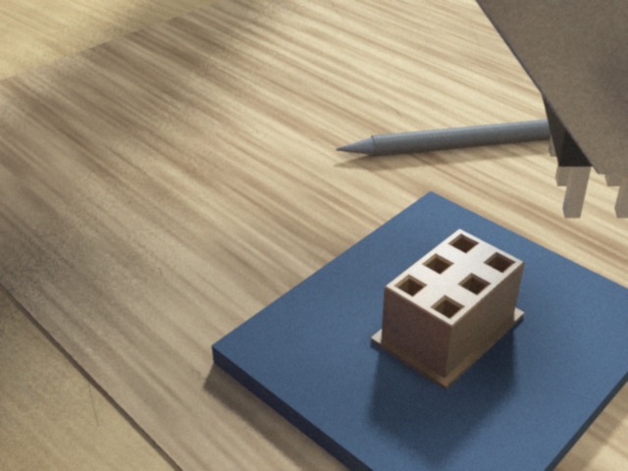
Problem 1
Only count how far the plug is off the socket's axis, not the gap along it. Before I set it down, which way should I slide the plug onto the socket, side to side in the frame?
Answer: Left
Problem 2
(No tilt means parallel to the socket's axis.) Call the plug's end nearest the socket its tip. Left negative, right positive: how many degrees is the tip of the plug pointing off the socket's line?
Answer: 2°
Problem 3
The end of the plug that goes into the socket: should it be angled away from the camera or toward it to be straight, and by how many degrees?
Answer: Toward the camera, 4°
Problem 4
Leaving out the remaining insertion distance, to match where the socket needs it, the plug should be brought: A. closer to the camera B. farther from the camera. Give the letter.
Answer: A
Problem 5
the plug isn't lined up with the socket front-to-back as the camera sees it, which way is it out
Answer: back, away from the camera
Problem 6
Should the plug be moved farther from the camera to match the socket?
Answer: No
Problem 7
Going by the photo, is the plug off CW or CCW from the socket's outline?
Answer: It's off 39° CCW.
